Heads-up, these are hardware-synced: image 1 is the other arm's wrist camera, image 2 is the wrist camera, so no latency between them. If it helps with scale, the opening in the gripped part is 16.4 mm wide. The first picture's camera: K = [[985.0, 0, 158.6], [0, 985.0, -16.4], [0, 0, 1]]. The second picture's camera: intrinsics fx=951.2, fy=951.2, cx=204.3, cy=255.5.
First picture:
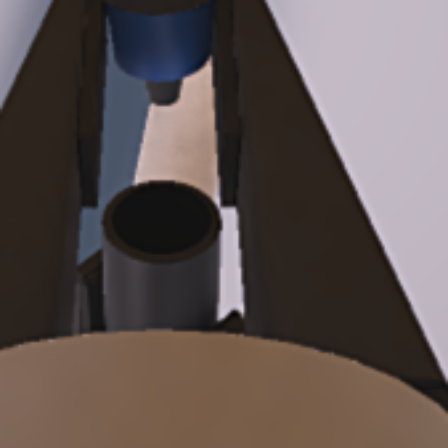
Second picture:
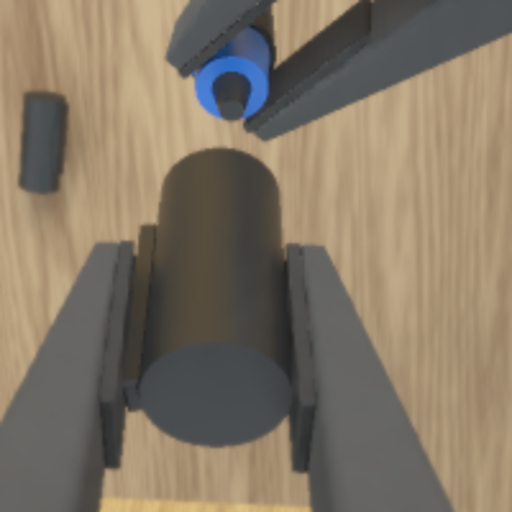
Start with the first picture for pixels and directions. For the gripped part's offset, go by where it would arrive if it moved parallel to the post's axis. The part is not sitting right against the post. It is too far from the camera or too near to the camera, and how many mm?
Too far from the camera, by 1.7 mm.
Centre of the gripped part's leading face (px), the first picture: [161, 218]
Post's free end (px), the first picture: [164, 97]
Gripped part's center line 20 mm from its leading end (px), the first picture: [161, 306]
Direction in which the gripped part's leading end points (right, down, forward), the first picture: [0.00, -0.88, -0.48]
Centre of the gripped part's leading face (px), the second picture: [220, 197]
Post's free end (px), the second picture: [231, 111]
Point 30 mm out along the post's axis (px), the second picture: [233, 212]
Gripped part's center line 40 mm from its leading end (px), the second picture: [216, 372]
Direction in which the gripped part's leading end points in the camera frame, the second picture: [0.03, -0.63, 0.78]
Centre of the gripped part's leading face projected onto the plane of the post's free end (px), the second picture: [220, 112]
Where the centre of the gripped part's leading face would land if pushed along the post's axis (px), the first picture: [155, 90]
